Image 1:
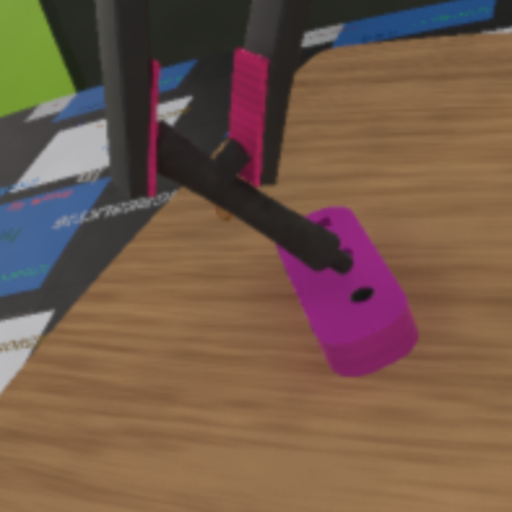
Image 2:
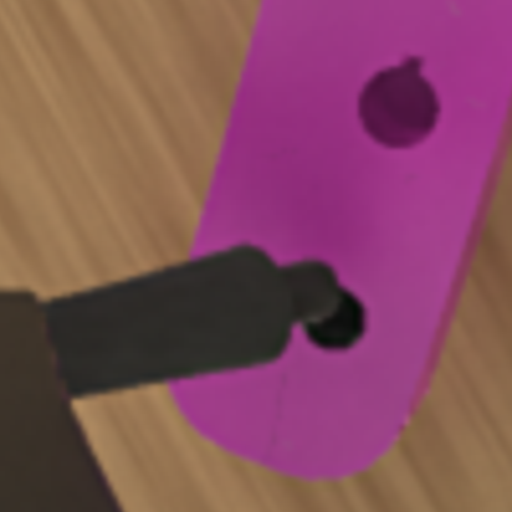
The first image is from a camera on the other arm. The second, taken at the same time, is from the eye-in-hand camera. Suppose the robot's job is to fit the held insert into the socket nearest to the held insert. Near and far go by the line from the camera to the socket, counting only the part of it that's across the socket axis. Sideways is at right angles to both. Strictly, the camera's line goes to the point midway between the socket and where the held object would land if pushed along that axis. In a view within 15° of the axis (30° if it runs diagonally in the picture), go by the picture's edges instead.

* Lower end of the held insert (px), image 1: (346, 265)
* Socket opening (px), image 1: (362, 294)
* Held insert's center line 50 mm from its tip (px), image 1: (190, 166)
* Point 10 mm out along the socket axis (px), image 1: (349, 261)
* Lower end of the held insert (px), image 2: (321, 287)
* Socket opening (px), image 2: (333, 318)
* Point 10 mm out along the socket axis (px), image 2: (299, 353)
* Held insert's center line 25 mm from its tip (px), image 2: (80, 345)
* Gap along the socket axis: 0.63 cm
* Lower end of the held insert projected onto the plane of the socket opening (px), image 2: (342, 267)
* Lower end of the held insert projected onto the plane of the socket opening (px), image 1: (354, 286)

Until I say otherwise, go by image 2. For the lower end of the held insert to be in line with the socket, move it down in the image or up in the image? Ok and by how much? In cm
Down, 0.49 cm

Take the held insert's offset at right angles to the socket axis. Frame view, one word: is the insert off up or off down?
up

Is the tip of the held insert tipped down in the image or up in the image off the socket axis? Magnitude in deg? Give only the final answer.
0°
